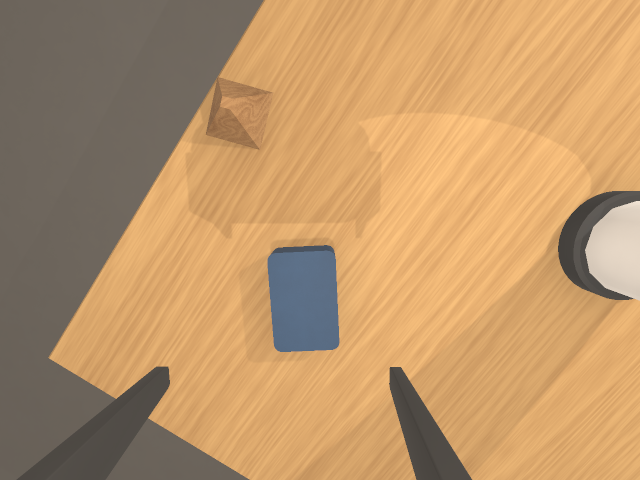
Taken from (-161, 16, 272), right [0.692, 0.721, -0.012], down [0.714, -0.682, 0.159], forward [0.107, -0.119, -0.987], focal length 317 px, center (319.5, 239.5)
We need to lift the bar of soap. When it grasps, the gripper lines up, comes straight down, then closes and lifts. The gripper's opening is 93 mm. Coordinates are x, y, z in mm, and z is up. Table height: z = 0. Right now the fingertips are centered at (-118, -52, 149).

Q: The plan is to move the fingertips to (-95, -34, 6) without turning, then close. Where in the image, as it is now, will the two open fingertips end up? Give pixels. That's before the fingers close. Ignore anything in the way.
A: (281, 284) and (388, 284)

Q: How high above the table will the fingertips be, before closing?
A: 6 mm

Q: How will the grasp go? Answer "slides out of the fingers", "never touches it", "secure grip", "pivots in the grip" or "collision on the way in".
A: collision on the way in
